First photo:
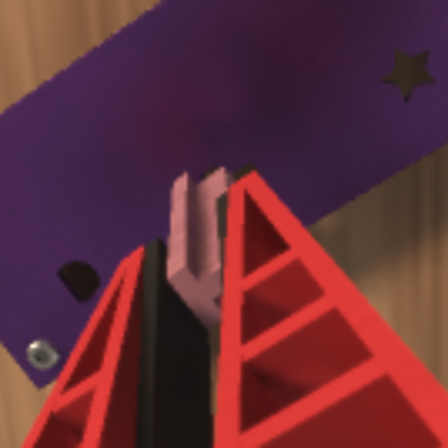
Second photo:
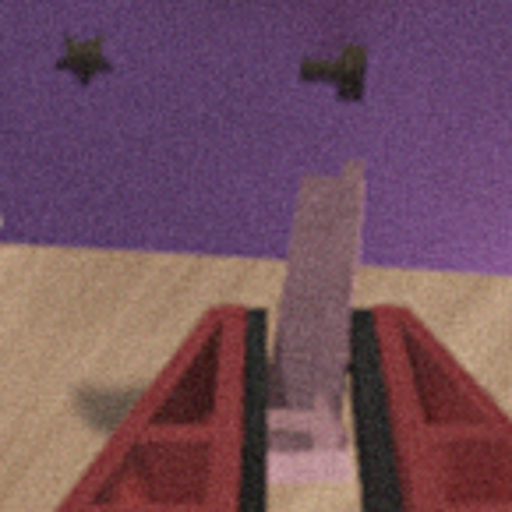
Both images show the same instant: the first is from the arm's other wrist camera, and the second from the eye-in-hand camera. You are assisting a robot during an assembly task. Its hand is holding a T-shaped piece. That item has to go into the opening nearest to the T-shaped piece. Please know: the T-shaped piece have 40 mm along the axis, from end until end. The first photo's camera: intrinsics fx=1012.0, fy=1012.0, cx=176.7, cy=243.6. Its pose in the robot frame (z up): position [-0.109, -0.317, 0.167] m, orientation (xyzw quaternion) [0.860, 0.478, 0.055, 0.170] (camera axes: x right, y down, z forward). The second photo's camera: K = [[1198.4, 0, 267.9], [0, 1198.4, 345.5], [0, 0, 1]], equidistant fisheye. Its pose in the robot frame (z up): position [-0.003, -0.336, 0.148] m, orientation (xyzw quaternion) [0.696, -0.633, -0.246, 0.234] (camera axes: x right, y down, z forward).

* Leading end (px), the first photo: (208, 187)
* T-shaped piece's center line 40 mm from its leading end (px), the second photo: (301, 420)
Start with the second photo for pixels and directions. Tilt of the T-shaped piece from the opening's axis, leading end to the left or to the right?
Right
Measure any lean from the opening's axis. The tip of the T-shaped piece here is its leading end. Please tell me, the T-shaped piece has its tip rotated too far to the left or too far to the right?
Too far to the right.
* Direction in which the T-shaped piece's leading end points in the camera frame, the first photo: [0.01, -0.31, 0.95]
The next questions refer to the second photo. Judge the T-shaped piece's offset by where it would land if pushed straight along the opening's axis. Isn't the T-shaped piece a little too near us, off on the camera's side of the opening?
No
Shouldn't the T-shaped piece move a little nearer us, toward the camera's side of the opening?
Yes
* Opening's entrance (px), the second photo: (332, 72)
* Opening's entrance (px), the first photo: (235, 182)
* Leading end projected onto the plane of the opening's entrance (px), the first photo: (212, 154)
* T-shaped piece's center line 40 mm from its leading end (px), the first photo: (214, 284)
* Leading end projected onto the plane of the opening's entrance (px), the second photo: (333, 113)
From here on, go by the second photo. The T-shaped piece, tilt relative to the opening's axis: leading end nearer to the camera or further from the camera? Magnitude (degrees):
0°
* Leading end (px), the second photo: (332, 185)
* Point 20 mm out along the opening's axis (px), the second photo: (332, 152)
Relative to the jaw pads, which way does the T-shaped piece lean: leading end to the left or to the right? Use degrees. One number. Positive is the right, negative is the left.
6
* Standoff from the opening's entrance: 17.6 mm
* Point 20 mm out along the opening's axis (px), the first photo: (233, 223)
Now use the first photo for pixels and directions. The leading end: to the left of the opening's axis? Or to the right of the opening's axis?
Left
